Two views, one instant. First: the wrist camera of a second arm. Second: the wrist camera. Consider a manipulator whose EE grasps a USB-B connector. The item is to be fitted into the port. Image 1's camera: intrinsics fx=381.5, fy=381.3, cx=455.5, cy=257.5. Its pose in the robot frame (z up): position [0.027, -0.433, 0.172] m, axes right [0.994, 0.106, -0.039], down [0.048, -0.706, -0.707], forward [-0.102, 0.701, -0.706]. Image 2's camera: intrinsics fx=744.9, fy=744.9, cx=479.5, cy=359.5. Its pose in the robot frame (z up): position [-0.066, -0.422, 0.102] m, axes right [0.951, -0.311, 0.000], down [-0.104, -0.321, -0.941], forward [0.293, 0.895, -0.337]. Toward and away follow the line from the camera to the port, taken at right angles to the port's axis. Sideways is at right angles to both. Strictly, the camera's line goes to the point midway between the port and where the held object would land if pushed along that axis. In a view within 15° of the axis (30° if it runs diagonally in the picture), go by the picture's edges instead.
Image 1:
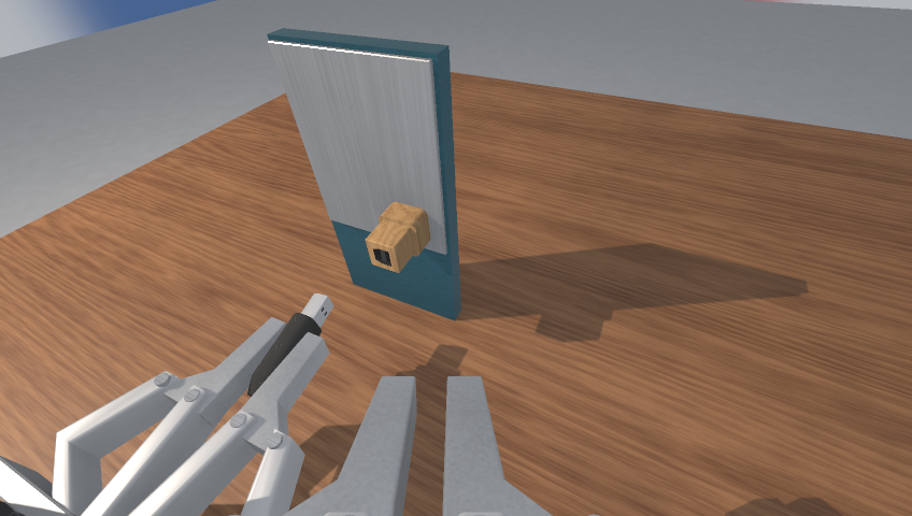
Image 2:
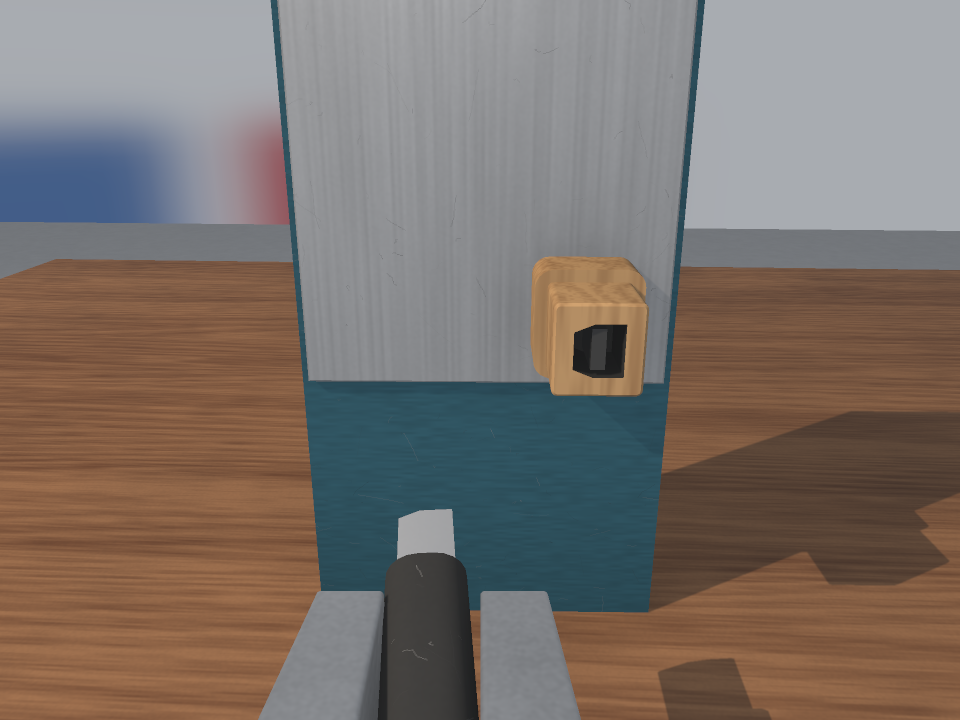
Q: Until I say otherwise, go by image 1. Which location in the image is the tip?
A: (324, 298)
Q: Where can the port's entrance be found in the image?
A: (382, 256)
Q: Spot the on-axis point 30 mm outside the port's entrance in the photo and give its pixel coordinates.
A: (335, 312)
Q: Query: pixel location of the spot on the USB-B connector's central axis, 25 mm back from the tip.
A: (290, 349)
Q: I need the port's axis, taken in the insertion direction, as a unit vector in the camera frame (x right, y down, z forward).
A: [0.42, -0.65, 0.63]
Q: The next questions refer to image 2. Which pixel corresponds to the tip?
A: (426, 532)
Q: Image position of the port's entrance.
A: (599, 351)
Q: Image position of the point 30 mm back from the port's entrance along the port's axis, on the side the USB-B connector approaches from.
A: (636, 441)
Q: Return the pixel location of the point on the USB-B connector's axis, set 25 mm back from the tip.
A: (428, 683)
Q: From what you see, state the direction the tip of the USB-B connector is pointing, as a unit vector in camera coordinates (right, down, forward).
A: [-0.07, -0.45, 0.89]
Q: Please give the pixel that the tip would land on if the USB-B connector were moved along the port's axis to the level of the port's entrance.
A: (434, 479)
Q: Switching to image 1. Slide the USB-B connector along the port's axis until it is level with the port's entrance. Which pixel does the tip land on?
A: (344, 275)
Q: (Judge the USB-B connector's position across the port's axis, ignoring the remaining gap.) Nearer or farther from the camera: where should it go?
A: nearer
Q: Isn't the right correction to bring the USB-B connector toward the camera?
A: Yes
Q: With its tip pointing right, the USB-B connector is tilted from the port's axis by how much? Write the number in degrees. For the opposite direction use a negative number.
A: -8
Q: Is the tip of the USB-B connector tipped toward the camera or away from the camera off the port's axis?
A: toward
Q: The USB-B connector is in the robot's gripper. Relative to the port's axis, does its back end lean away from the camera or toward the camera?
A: away
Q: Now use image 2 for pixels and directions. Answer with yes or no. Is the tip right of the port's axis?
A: no
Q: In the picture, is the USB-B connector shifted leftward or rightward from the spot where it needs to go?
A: It's shifted leftward.
